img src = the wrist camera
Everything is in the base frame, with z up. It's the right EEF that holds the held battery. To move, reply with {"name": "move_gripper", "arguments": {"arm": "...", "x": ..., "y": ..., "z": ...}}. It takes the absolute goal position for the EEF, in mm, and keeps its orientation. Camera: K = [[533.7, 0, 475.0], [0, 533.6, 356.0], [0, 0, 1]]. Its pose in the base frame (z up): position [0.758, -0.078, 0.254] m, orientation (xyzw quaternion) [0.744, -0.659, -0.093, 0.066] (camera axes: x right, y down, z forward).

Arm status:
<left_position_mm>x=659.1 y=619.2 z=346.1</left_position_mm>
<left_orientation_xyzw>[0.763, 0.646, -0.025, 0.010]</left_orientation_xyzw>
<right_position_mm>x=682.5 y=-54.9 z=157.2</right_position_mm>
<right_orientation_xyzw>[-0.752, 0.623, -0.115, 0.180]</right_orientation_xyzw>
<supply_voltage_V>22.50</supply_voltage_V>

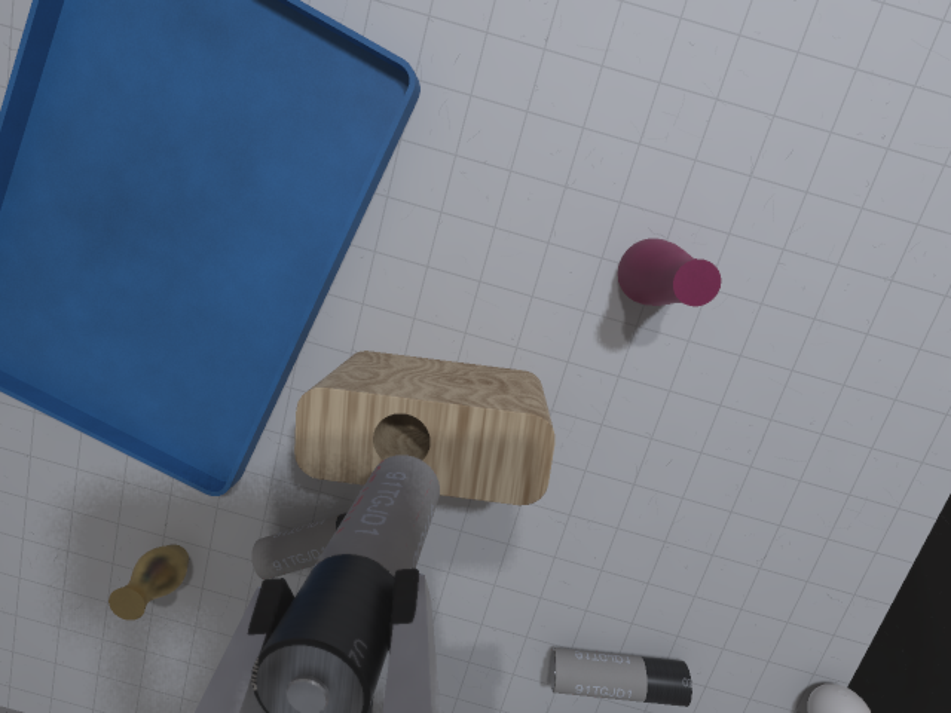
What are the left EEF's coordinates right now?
x=659.1 y=619.2 z=346.1
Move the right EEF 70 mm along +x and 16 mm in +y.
{"name": "move_gripper", "arguments": {"arm": "right", "x": 752.5, "y": -38.9, "z": 157.2}}
